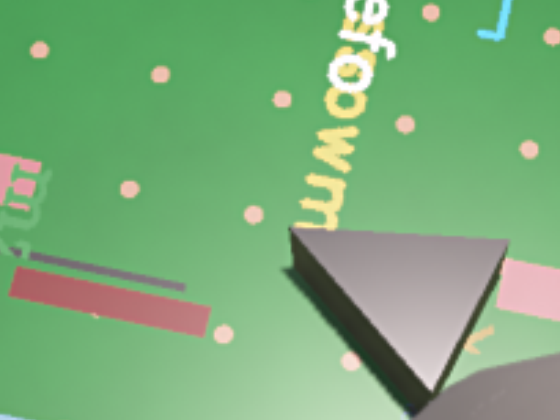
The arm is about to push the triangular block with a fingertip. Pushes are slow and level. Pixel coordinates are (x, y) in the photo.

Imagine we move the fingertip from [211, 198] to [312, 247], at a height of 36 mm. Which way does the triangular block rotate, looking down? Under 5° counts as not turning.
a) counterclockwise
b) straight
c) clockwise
b
